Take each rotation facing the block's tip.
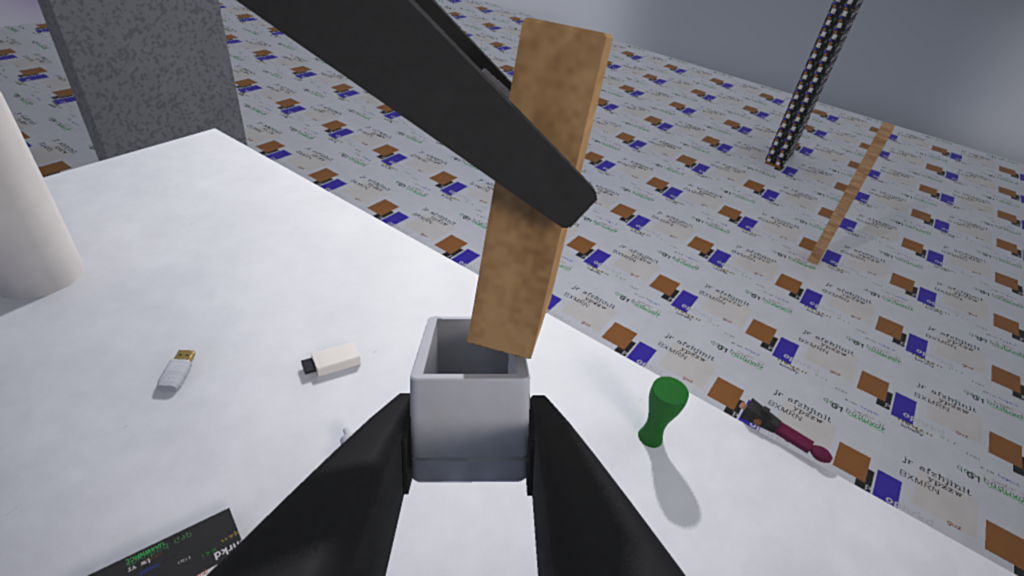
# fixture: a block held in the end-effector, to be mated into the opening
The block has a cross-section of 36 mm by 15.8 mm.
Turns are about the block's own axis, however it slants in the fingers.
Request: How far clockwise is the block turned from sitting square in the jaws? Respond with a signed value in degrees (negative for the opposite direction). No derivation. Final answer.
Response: -13
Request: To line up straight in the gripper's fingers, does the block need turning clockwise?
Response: yes
